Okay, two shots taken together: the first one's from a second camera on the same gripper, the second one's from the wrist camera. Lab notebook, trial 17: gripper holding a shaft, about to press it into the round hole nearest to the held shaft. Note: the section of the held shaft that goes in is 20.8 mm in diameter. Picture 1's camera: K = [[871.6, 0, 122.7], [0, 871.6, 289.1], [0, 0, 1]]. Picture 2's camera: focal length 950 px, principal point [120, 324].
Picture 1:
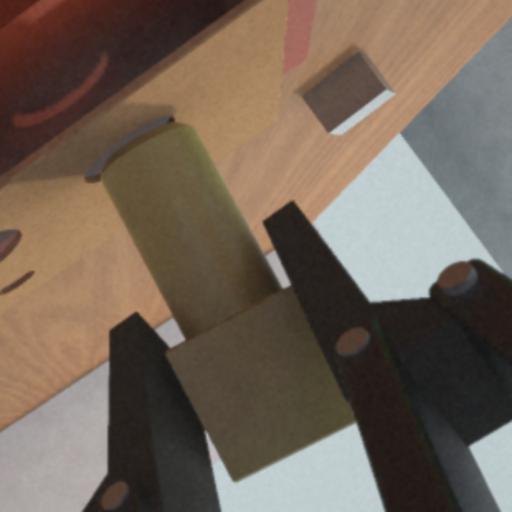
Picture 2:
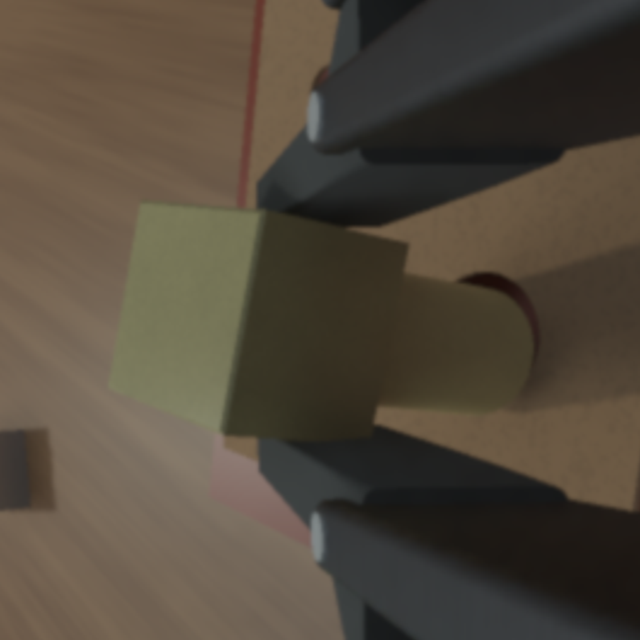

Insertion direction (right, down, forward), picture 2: [0.84, 0.00, 0.54]

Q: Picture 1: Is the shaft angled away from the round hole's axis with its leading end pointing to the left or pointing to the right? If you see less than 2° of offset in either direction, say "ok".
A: Right

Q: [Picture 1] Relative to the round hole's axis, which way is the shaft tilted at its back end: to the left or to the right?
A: Left
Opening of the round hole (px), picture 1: [129, 150]
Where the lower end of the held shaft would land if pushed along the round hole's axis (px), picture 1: [140, 140]
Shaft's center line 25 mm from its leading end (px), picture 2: [378, 337]

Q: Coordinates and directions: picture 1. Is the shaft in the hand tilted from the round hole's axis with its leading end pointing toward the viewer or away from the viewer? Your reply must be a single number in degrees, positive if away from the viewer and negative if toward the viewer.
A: -1
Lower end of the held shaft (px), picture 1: [143, 145]
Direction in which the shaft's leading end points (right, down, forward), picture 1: [-0.46, -0.88, 0.09]
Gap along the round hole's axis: 1.1 mm
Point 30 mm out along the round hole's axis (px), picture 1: [217, 276]
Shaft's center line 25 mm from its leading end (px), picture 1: [204, 259]

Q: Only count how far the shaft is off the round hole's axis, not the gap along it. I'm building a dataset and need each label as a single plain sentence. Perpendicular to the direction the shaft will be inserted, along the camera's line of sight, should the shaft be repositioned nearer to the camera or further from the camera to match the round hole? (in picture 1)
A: It should be repositioned further from the camera.

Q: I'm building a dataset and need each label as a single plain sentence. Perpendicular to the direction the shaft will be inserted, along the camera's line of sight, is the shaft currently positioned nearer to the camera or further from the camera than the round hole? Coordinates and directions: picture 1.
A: It is positioned nearer to the camera.
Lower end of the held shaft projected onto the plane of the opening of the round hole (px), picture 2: [487, 352]
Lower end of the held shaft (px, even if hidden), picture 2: [483, 353]
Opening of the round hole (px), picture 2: [481, 335]
